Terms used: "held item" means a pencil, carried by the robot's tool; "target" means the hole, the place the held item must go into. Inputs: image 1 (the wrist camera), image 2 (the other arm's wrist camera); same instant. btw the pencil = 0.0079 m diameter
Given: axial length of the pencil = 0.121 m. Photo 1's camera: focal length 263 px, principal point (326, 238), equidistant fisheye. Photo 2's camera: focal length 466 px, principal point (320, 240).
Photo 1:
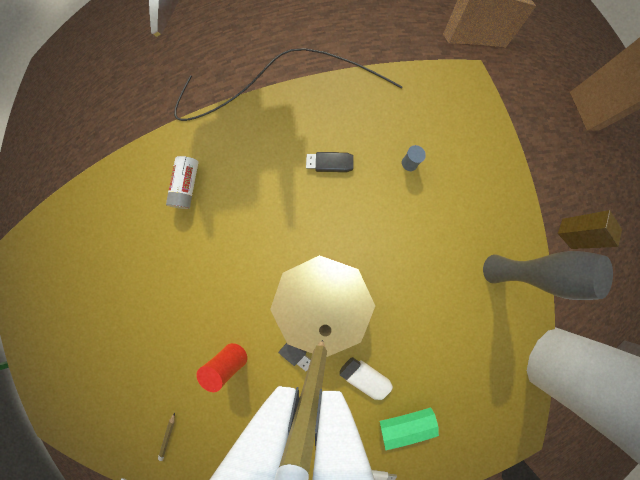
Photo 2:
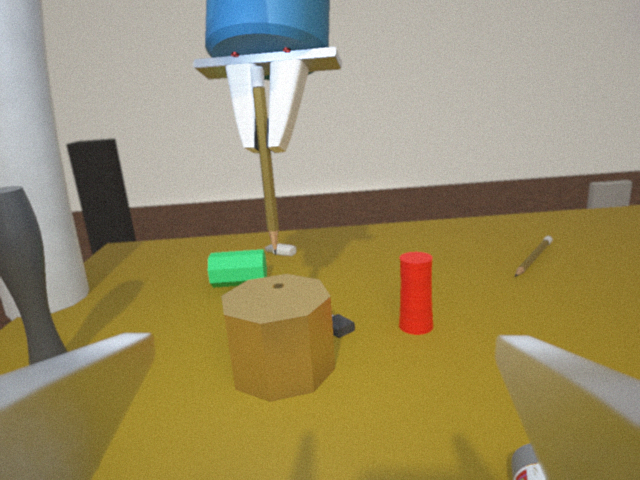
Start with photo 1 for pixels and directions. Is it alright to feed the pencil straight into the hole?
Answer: Yes. It's lined up and straight, so guide it straight in.
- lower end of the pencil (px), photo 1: (322, 340)
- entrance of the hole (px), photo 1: (325, 330)
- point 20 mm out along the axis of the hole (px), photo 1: (323, 339)
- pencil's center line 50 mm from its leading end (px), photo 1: (314, 376)
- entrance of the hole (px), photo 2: (278, 285)
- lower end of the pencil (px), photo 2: (275, 255)
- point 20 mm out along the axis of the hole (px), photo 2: (275, 259)
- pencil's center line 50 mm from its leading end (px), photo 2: (268, 183)
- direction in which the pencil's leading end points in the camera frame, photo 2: [0.07, 0.95, 0.31]
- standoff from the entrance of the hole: 23.3 mm
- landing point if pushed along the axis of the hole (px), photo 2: (278, 286)
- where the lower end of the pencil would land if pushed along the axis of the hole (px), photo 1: (324, 330)

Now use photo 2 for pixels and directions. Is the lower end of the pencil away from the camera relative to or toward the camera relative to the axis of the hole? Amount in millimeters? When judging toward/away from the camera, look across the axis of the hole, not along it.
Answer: toward, 0.3 mm
